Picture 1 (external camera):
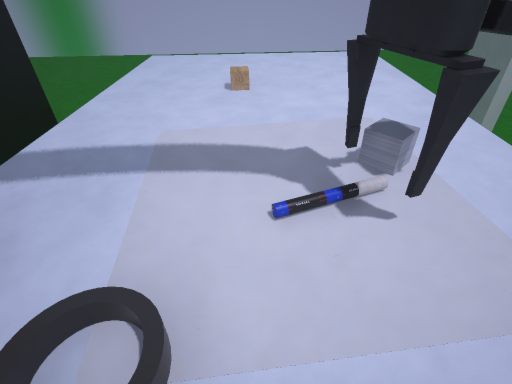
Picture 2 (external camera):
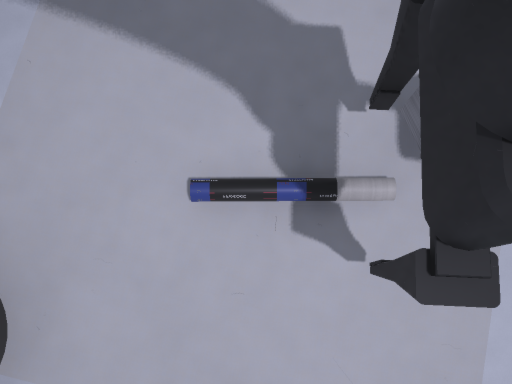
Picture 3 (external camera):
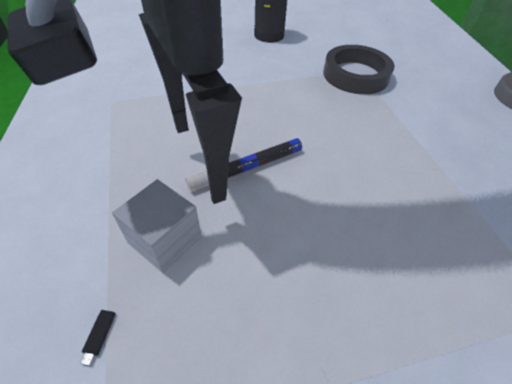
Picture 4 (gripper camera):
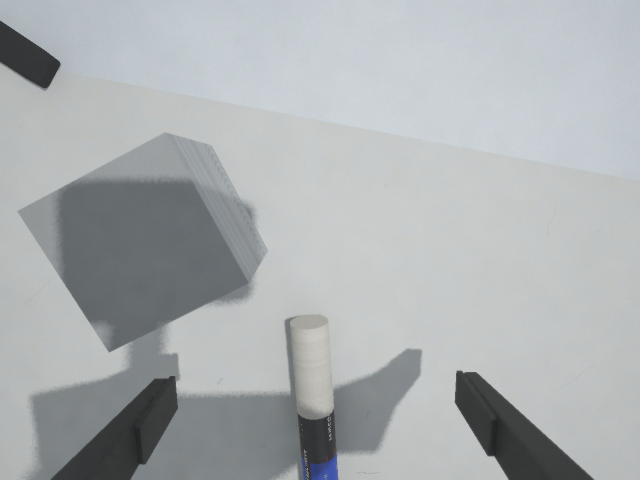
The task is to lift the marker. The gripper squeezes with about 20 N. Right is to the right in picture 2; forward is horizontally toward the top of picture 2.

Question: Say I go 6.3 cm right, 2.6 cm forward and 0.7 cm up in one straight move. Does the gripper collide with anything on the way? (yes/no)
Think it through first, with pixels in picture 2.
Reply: Path of the gripper's tip: (379, 184) to (477, 142)
Height above the table: 3.3 cm to 4.0 cm
After 1.9 cm, a finger hits the cube at (422, 82).
Answer: yes
